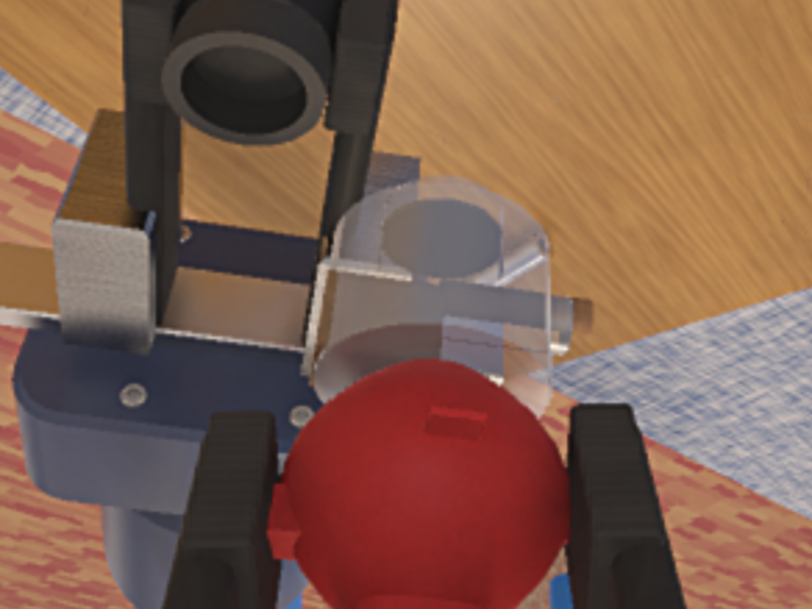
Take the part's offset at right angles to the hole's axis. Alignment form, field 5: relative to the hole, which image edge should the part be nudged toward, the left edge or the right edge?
Left edge
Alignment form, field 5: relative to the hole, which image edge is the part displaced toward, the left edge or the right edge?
Right edge
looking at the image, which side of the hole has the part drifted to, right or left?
right
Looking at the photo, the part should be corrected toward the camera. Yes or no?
Yes
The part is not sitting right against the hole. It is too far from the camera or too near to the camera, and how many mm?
Too far from the camera, by 7 mm.
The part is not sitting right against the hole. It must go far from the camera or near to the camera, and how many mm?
Near to the camera, by 7 mm.
